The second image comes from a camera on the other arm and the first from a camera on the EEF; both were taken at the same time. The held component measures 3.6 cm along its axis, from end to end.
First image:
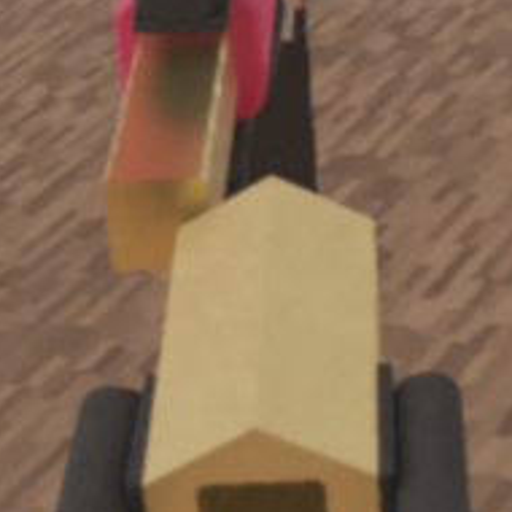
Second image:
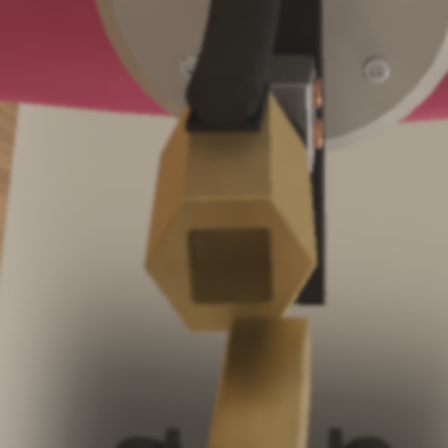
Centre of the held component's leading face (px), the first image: (280,269)
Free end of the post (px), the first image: (159,225)
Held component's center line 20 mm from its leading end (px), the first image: (272,401)
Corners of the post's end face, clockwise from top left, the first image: (101,181), (206,176), (215,267), (113,272)
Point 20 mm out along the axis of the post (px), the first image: (137,341)
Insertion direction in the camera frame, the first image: [-0.02, -0.51, 0.86]
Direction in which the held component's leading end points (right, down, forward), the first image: [-0.02, -0.57, 0.82]
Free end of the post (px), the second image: (270,351)
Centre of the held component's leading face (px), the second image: (230,266)
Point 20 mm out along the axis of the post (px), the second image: (279,278)
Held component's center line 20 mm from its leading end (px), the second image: (232,199)
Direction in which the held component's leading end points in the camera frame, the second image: [0.07, 0.49, -0.87]
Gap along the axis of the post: 1 mm
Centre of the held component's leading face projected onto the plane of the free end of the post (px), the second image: (229,271)
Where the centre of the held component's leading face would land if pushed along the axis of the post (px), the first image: (280,262)
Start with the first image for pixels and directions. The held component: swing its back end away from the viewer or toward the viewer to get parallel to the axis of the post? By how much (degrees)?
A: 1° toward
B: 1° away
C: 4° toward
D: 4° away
C
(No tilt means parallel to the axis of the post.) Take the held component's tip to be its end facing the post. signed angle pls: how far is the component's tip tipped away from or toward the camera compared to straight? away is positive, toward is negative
-4°
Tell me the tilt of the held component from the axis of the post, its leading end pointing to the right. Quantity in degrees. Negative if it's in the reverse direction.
-1
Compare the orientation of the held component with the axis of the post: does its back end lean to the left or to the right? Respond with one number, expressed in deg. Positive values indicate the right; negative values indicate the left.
1
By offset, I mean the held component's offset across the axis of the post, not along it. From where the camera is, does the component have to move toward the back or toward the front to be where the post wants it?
front
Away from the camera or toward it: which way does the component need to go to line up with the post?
toward
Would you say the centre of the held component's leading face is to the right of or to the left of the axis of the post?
Right
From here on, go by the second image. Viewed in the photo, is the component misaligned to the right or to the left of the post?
Left
